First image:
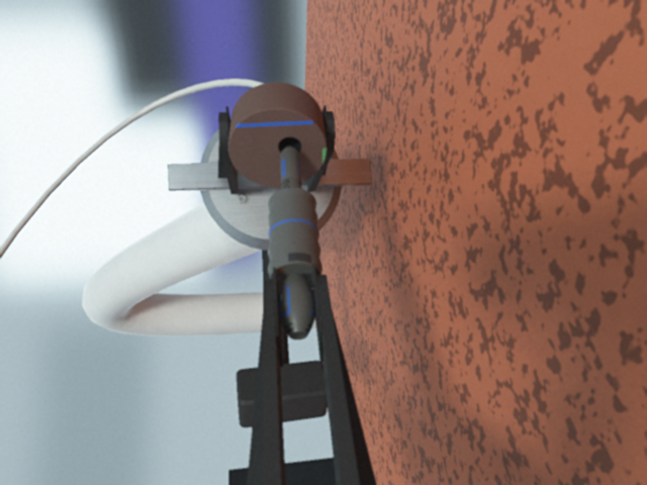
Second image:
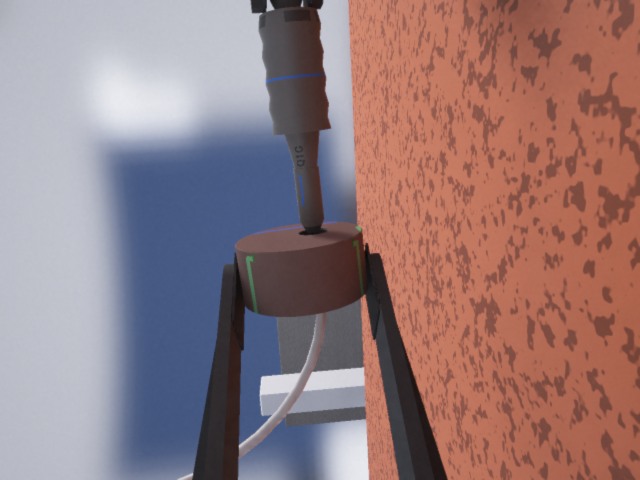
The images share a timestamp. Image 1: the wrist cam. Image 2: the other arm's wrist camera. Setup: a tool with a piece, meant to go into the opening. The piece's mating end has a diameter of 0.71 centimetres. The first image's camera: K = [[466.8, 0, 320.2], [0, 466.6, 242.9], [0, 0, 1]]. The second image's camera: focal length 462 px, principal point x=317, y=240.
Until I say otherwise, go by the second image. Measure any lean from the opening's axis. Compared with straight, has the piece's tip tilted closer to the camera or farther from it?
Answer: Farther from the camera.
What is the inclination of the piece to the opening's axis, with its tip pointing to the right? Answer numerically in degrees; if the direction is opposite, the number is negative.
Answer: 0
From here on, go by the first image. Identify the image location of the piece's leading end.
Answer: x=289, y=149
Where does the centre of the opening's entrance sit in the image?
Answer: x=289, y=146
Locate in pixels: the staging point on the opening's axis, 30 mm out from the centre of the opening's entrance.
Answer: x=292, y=203
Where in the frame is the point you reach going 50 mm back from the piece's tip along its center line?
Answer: x=294, y=259
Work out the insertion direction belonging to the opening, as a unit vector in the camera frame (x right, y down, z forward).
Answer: [-0.07, -0.75, 0.66]
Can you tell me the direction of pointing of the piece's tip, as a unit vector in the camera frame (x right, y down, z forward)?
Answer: [-0.07, -0.78, 0.62]
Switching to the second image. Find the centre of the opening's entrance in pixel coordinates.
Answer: x=313, y=231
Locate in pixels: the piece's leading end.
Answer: x=313, y=231
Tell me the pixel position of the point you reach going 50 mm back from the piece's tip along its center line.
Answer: x=291, y=43
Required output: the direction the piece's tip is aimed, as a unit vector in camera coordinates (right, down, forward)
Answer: [0.11, 0.96, 0.27]
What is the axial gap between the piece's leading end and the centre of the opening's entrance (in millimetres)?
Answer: 0 mm
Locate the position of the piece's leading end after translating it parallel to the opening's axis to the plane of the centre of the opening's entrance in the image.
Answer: x=313, y=232
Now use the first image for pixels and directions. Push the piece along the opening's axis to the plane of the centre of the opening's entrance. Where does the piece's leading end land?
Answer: x=289, y=149
